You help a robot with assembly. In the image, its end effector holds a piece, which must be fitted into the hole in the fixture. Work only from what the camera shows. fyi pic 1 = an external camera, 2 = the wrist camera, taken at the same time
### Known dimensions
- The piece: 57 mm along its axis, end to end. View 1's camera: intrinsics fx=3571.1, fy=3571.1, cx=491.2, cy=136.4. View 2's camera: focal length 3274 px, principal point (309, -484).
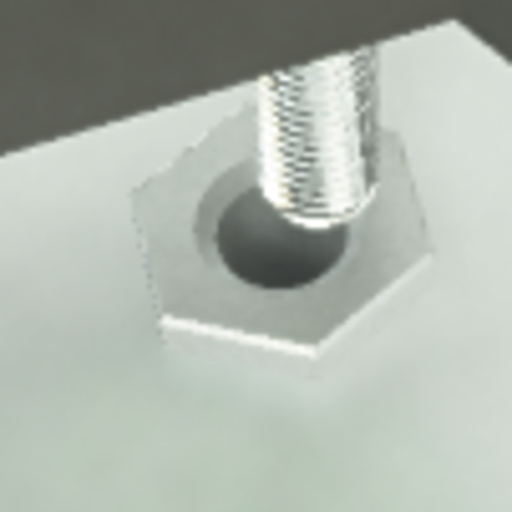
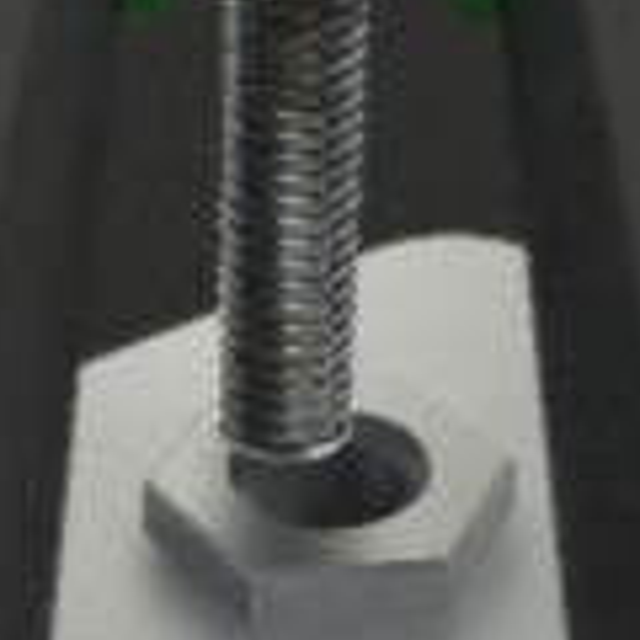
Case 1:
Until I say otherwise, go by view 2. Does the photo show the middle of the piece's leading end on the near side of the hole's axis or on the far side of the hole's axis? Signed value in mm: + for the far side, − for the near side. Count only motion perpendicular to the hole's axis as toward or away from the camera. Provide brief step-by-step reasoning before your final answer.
View 2: tip at (284, 430), hole at (329, 466)
View 1: tip at (319, 180), hole at (280, 222)
Let g be the gap along the axis, d the offset away from view 2's camera, and s the offset to the right in view 2
s ≈ -2.6 mm
In view 2 it looks 2.0 mm out along the axis: 0.82 g + 0.57 d = 2.0
In view 1 it looks 3.0 mm across the axis (right is positive): 1.0 d - 0.05 s = 3.0
Solving: g = 0.4 mm, d = 2.9 mm
Final answer: 2.9
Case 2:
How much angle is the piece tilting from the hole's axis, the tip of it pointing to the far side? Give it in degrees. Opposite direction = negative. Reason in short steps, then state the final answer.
If it were straight, the piece would be seen about 56° from end-on
It's seen about 60° from end-on
Its rear end leans 60 - 56 = 4° to the far side, so its tip points to the near side
Final answer: -4
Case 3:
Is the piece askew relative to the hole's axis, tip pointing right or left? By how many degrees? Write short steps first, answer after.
Tip at (284, 430)
20 mm back along its center line: (293, 105)
If it were straight, that would be at (283, 117)
The difference has a component of 10.2 px right
At about 18.14 px/mm, that's 10.2 / 18.14 = 0.6 mm
Its rear end leans asin(0.6 / 20) = 2° that way, so its tip points left
Final answer: 2° left
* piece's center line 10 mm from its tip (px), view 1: (316, 92)
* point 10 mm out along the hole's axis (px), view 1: (264, 133)
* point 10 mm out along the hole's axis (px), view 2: (330, 311)
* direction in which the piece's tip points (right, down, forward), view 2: [-0.03, 0.97, 0.25]
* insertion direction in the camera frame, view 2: [0.00, 0.95, 0.32]
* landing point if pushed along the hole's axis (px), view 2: (284, 437)
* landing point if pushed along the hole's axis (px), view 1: (319, 184)
